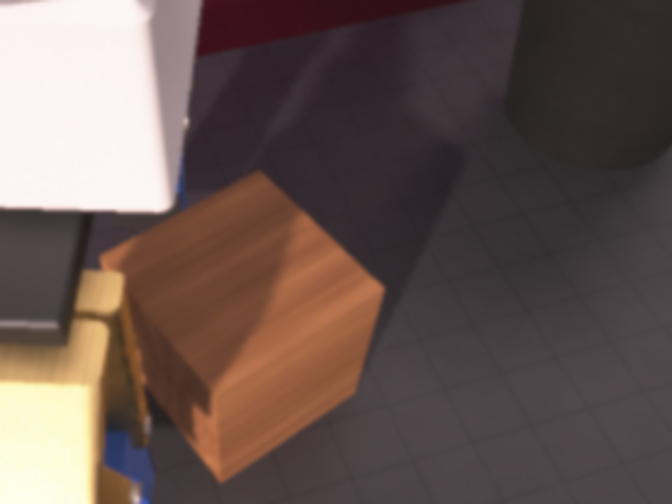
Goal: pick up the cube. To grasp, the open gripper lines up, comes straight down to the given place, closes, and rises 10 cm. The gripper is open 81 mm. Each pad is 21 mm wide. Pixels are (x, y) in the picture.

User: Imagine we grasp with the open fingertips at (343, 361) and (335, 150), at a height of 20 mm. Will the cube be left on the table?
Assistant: Yes
